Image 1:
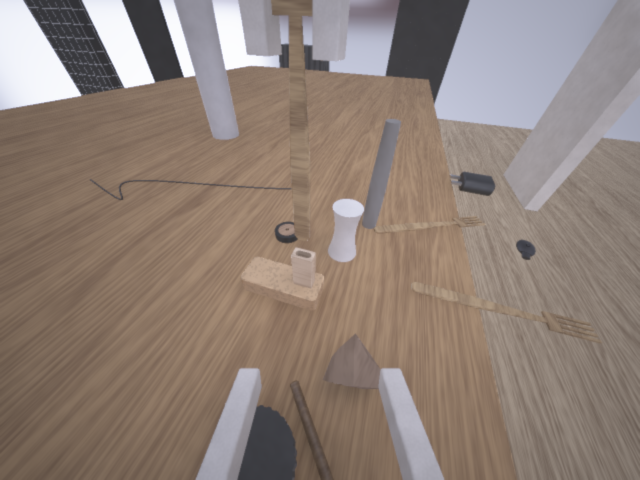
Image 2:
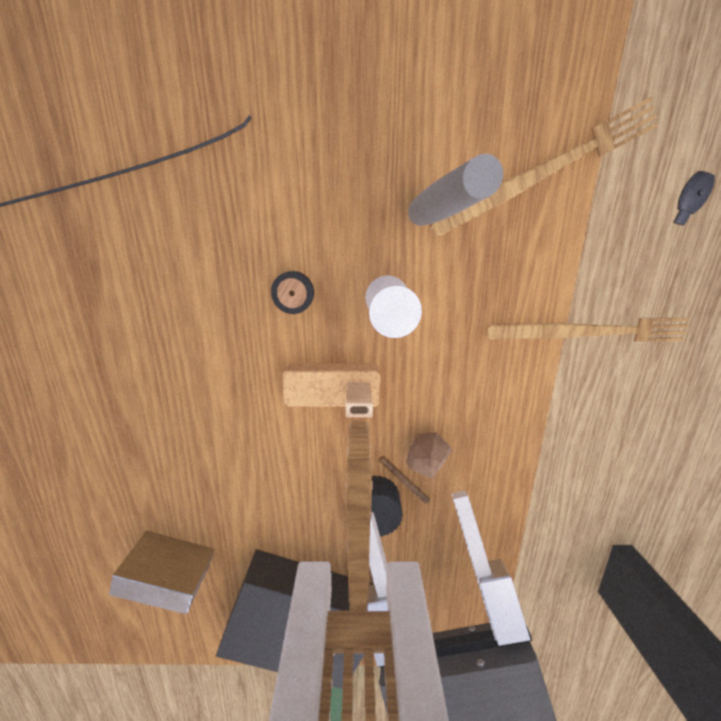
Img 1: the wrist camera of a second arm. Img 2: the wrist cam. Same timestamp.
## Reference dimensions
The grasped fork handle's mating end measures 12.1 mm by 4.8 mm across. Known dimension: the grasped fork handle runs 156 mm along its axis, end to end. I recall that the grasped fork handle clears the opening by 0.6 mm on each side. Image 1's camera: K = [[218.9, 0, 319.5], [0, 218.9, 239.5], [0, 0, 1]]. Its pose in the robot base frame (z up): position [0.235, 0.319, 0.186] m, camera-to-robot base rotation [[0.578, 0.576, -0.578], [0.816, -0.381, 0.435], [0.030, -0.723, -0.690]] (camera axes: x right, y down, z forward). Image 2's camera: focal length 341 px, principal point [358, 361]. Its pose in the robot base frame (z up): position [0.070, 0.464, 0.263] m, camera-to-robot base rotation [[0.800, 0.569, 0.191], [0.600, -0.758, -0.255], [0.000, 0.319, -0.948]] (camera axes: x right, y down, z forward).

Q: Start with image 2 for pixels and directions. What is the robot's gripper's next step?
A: It's lined up and straight, so guide it straight in.
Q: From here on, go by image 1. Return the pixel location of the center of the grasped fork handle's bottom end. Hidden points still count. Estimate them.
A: [302, 239]
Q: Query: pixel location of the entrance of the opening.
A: [303, 254]
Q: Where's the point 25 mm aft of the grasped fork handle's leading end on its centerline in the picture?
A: [301, 212]
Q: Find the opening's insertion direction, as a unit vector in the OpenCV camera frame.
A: [-0.03, 0.72, 0.69]
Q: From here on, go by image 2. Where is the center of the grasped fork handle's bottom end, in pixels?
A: [358, 422]
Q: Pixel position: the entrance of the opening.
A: [359, 410]
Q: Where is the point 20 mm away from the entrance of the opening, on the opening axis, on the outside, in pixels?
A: [359, 424]
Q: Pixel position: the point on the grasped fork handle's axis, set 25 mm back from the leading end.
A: [358, 444]
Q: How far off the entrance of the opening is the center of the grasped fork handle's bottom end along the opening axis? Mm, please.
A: 16.7 mm
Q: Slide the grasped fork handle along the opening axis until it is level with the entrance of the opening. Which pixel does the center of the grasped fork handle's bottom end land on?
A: [358, 410]
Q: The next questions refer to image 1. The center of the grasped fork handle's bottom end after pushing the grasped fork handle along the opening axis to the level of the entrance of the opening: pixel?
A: [303, 254]
